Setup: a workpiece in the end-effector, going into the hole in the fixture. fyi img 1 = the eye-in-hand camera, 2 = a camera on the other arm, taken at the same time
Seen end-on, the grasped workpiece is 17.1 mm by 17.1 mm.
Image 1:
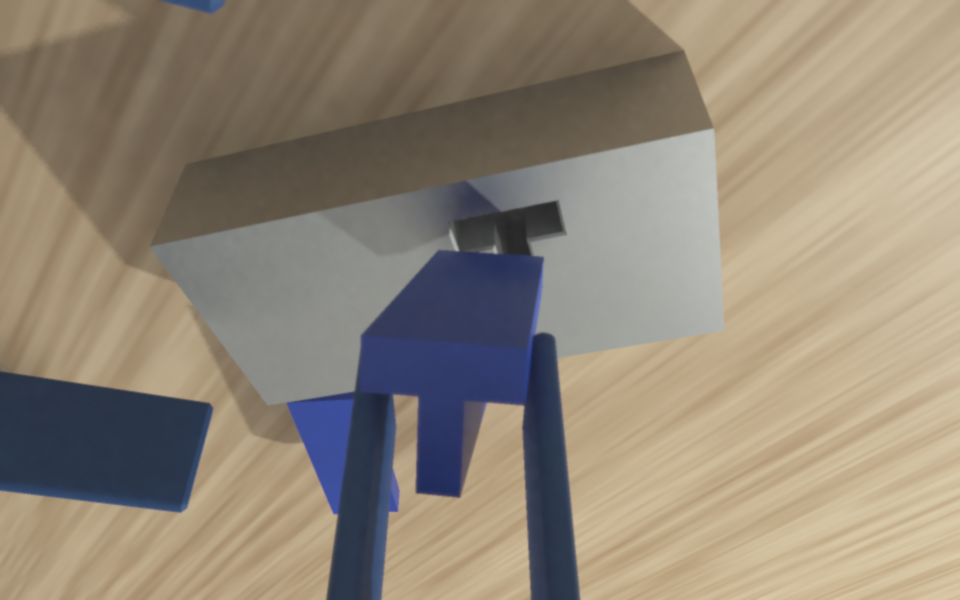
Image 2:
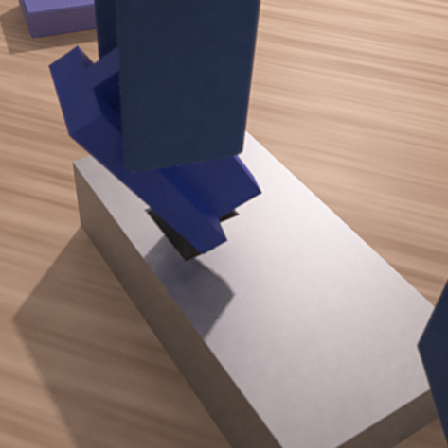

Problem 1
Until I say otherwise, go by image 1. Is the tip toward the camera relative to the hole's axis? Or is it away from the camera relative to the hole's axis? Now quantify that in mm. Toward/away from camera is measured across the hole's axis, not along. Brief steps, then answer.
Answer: Image 1: tip at (488, 304), hole at (513, 252)
Image 2: tip at (224, 204), hole at (198, 220)
Let g be the gap along the axis, d the offset away from image 1's camera, and s the offset to the right in image 1
s ≈ -4.4 mm
In image 1 it looks 8.1 mm out along the axis: 0.68 g + 0.74 d + 0.02 s = 8.1
In image 2 it looks 5.3 mm across the axis (right is positive): 0.92 d - 0.38 s = 5.3
Solving: g = 7.7 mm, d = 3.9 mm
So: away, 3.9 mm
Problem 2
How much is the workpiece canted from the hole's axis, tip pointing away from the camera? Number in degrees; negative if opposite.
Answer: +32
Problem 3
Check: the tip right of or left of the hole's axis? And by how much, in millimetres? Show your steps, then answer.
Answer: Tip at (488, 304), hole at (513, 252)
Gap along the axis ≈ 7.9 mm
Pushed straight in, it lands at (487, 270)
Its miss has a component of 26.4 px left
Scale that way ≈ 5.94 px/mm
Offset = 26.4 / 5.94 = 4.4 mm
So: left, 4.4 mm
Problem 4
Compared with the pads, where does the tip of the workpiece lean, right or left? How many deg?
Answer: right, 7°
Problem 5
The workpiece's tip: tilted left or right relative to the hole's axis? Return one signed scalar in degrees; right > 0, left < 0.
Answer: +5
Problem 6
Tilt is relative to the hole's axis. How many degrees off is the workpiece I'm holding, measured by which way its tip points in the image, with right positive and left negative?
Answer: 5°
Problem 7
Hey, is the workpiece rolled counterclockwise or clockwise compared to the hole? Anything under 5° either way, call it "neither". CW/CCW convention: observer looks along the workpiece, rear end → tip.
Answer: clockwise
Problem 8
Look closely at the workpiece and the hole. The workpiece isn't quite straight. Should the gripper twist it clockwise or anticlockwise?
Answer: anticlockwise
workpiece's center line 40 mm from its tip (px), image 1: (452, 391)
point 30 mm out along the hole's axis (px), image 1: (521, 398)
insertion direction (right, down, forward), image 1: [0.00, -0.71, 0.70]
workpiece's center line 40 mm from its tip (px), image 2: (129, 100)
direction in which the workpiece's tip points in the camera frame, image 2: [0.45, 0.40, 0.80]
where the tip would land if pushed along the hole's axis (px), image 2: (221, 229)
